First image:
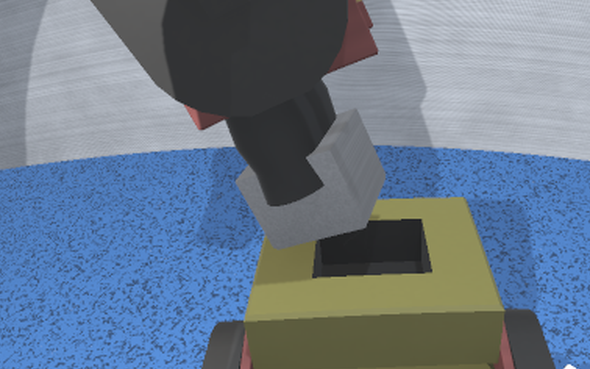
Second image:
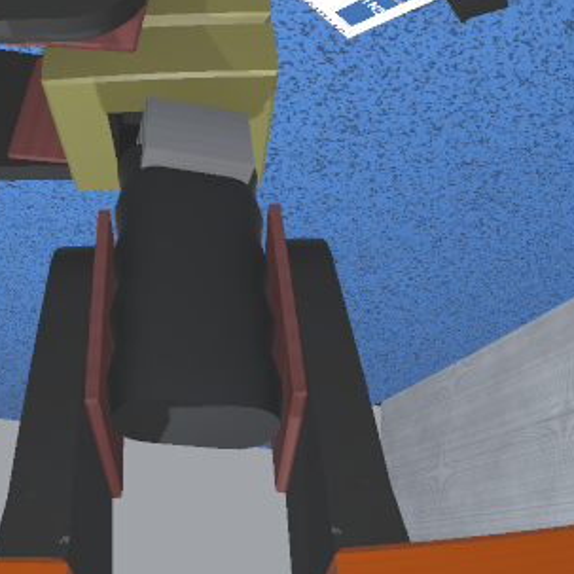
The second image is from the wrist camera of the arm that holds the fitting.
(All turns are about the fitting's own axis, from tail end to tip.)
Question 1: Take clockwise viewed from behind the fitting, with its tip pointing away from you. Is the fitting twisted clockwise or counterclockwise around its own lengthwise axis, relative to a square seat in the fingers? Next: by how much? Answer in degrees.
14° clockwise
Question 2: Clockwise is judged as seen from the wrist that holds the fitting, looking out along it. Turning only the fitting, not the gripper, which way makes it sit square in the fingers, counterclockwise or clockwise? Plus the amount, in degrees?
14° counterclockwise
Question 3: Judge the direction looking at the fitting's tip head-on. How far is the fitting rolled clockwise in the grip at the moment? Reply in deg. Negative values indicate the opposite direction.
-14
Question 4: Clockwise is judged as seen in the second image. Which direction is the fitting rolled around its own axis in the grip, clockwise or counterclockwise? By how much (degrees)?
14° clockwise
